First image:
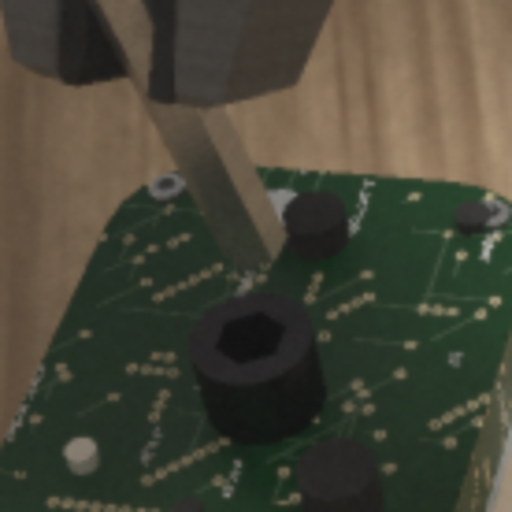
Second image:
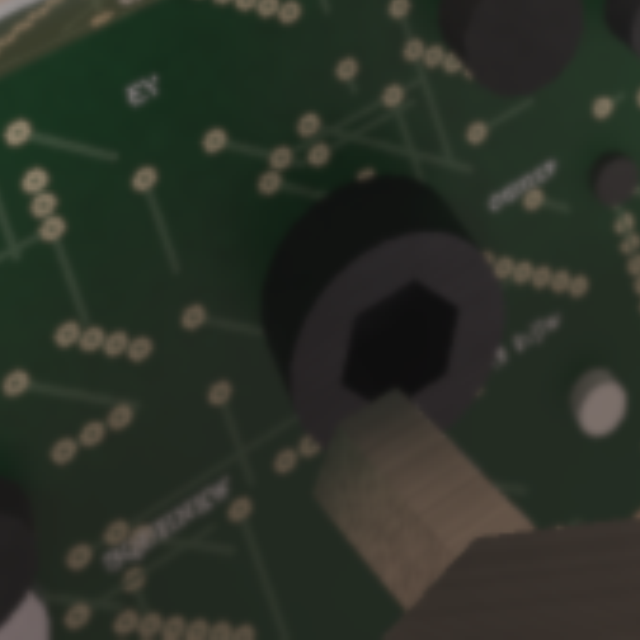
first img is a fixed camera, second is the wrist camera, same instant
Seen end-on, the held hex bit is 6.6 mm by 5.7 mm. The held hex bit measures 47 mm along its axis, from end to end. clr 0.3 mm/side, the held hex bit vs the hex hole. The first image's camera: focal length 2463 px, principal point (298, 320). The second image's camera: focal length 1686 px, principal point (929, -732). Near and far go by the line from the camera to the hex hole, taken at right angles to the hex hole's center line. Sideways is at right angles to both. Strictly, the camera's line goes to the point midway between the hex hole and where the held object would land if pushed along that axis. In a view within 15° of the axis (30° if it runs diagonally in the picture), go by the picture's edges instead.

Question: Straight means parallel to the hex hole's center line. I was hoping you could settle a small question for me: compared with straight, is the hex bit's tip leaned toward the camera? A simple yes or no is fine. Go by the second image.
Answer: Yes
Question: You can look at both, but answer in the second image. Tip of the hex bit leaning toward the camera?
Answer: Yes
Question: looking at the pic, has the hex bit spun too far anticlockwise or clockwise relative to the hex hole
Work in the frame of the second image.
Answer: clockwise
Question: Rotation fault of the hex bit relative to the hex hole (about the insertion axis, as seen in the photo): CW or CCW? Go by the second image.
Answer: CW
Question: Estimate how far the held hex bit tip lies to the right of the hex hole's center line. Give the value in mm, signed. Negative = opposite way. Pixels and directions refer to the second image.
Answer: -3.7
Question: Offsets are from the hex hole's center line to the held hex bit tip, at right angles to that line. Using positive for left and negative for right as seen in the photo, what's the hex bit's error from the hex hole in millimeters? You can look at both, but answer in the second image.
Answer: +3.7 mm
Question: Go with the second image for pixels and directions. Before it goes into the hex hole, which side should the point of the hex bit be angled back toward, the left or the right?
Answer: It should be angled back toward the right.
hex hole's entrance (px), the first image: (250, 337)
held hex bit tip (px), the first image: (256, 246)
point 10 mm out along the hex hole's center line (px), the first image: (232, 265)
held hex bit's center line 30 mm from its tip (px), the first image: (150, 41)
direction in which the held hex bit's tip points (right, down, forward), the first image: [0.29, 0.57, 0.77]
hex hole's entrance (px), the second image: (401, 345)
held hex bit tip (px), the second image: (370, 453)
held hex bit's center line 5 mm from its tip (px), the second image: (414, 502)
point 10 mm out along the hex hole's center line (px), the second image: (451, 434)
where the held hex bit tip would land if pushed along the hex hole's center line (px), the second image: (331, 371)
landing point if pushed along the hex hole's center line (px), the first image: (271, 310)
